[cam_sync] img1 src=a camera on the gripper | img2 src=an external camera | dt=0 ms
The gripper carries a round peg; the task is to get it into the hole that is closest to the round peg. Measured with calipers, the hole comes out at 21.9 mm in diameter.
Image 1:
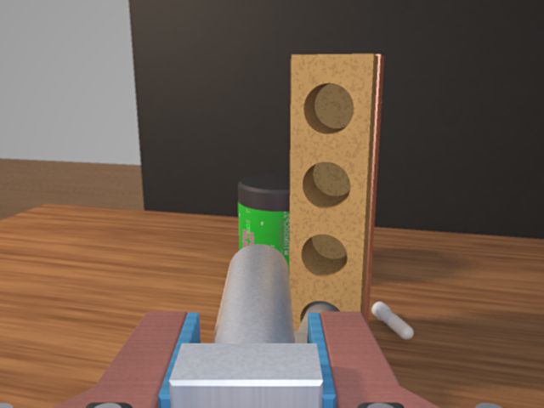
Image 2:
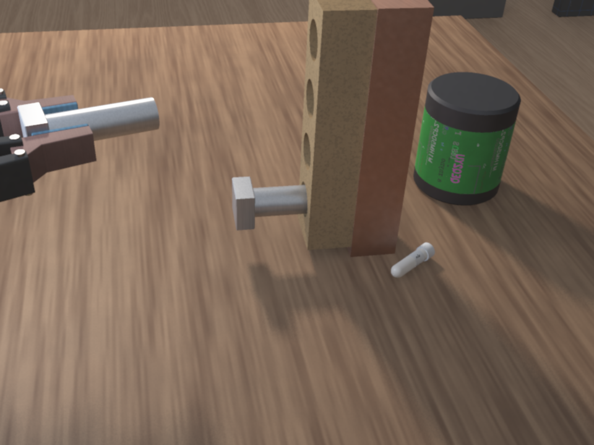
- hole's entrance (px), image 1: [326, 185]
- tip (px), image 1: [258, 272]
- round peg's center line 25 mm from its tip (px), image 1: [255, 313]
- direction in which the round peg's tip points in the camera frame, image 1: [0.00, -0.26, 0.97]
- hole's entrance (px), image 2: [310, 98]
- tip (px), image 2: [154, 113]
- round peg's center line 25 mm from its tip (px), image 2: [108, 121]
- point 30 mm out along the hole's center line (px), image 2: [256, 101]
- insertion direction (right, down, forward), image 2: [0.98, -0.07, 0.16]
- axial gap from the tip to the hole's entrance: 85.0 mm
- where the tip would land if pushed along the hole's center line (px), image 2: [307, 106]
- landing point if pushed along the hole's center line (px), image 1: [315, 200]
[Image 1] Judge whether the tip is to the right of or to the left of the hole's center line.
left
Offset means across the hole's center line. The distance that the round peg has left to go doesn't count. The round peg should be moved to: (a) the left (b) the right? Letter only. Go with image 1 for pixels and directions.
b
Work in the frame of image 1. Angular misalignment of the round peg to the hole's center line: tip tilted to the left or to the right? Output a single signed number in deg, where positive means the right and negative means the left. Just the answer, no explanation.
-16
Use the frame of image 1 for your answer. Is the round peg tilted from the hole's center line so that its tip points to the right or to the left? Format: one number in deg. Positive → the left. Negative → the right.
16
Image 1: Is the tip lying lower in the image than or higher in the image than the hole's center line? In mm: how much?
7.4 mm lower
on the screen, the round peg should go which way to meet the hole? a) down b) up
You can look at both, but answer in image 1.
b
